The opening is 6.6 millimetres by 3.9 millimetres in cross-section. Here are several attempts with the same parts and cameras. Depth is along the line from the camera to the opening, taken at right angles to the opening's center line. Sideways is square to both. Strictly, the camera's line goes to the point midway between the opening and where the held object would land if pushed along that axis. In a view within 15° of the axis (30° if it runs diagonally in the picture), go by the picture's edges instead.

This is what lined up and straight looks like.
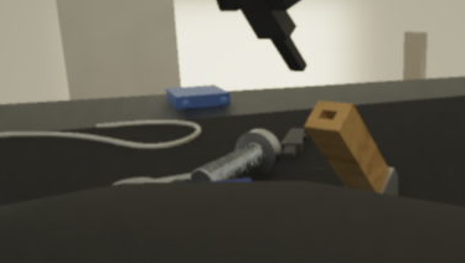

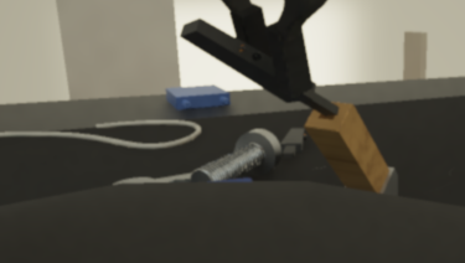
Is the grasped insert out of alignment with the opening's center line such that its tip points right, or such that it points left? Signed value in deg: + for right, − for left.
21.0
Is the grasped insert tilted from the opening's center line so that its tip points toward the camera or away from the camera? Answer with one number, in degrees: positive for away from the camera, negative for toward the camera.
1.4
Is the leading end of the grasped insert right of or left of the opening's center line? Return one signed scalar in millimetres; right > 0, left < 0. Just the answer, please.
2
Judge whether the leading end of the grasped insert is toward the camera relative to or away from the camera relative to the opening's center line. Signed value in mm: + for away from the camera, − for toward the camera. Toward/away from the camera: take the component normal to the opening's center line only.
-4
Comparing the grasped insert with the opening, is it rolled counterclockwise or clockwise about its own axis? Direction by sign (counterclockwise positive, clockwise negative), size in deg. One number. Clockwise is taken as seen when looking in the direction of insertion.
4.0
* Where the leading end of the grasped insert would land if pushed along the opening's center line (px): (336, 117)
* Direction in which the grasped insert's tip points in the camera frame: [0.68, 0.34, 0.65]

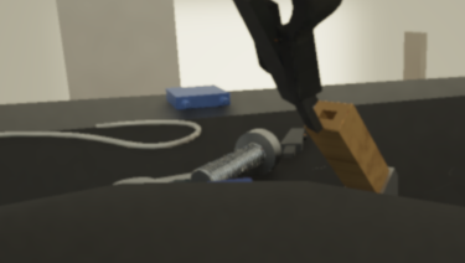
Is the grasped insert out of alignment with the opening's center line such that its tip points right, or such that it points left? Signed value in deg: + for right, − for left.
-3.9
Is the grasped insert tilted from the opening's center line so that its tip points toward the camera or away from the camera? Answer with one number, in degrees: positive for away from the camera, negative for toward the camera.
5.4
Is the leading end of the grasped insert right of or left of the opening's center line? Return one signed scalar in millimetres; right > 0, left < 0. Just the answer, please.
-6
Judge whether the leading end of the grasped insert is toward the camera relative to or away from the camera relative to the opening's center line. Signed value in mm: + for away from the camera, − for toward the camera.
-5
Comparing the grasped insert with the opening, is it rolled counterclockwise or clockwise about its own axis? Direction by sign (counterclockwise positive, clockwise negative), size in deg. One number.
-17.1
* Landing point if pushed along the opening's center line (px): (317, 132)
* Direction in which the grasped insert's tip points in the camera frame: [0.32, 0.55, 0.77]

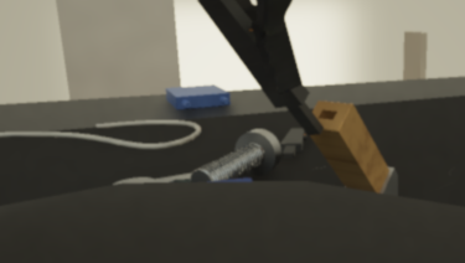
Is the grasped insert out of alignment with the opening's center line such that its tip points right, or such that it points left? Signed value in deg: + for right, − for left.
3.4
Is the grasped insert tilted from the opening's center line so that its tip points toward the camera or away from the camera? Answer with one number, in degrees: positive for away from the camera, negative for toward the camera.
-9.8
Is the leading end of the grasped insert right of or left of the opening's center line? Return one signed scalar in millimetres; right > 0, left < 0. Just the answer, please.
-7
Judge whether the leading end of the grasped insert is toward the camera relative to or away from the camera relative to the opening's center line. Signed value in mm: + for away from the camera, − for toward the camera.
-5
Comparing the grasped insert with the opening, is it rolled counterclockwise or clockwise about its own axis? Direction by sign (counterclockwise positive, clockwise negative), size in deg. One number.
4.3
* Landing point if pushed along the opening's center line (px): (316, 132)
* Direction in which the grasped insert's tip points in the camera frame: [0.51, 0.64, 0.57]

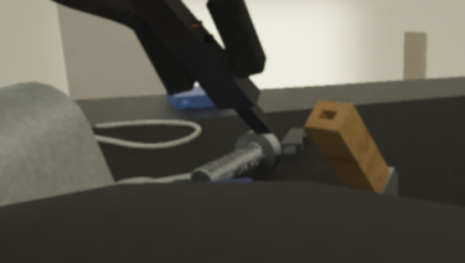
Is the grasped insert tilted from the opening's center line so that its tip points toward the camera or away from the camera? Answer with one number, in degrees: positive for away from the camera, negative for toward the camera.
4.5
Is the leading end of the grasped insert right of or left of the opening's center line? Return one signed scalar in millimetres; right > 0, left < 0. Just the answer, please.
-20
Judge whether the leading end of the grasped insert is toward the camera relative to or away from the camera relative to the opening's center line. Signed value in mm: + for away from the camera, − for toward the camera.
-16
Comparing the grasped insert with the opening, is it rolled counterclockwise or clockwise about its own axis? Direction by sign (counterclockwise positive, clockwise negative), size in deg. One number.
13.4
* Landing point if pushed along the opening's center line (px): (298, 172)
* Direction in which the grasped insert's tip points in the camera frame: [0.40, 0.51, 0.76]

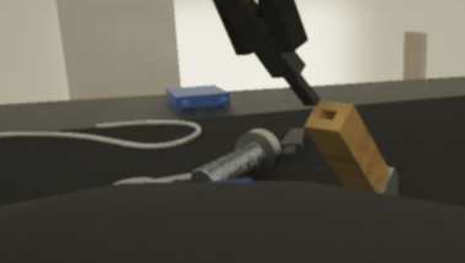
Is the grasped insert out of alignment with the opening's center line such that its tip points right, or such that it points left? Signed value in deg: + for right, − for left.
4.1
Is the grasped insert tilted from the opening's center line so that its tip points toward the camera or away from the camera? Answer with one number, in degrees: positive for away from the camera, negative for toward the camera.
-5.2
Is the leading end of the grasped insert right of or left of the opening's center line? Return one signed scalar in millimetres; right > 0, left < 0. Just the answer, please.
-2
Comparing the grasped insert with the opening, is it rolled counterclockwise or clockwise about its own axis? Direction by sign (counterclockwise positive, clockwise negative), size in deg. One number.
0.0
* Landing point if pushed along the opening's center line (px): (321, 116)
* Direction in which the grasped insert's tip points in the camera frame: [0.50, 0.59, 0.63]
